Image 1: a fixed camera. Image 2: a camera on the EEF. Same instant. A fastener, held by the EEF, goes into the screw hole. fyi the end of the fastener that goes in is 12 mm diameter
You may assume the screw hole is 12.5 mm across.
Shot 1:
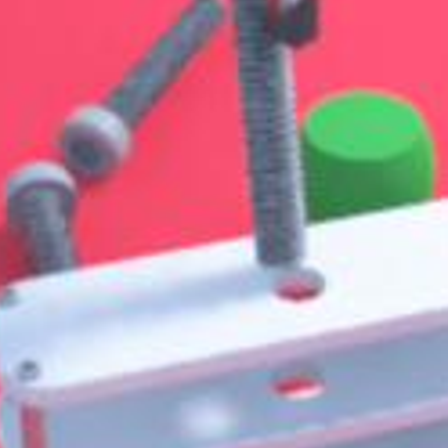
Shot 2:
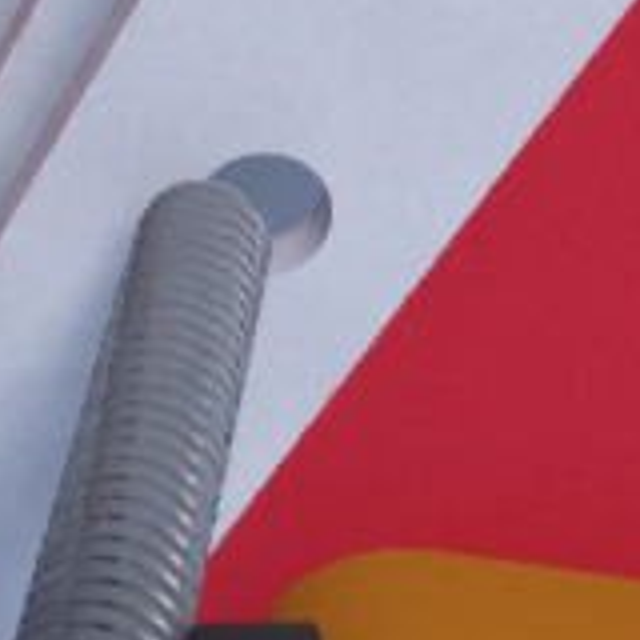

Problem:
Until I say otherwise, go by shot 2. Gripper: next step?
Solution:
Tilt the fastener's rear end 11 degrees right and 6 degrees away from the camera, pivoting on its leading end. Move the fastener 5.2 mm right and 1.2 mm away from the camera. Then guide it straight in.
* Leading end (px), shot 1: (282, 258)
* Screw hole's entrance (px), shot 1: (298, 284)
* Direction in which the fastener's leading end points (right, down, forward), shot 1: [0.05, 0.94, 0.35]
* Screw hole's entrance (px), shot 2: (261, 217)
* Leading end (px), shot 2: (204, 239)
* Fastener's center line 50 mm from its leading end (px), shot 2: (112, 604)
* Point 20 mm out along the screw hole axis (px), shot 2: (282, 358)
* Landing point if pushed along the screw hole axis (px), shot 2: (201, 212)
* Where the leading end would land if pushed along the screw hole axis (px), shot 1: (282, 272)
